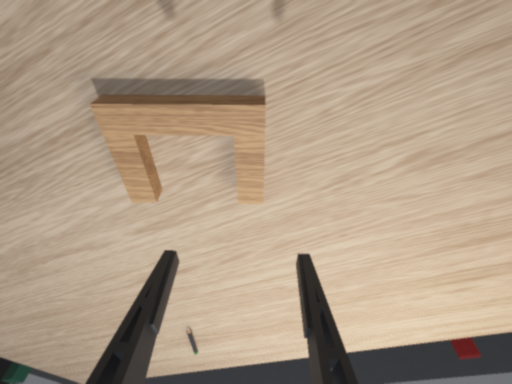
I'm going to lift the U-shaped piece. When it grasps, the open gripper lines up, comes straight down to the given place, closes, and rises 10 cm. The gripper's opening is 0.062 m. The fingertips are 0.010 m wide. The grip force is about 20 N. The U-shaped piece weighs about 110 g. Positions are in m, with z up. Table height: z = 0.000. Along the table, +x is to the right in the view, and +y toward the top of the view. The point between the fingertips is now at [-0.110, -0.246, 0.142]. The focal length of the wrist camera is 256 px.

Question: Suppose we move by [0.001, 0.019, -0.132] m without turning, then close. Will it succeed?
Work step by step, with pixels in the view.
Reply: Open fingertips: [213, 116] and [284, 117]
Their height above the table: 0.010 m
Way in: a finger hits the U-shaped piece at [210, 126].
Answer: No
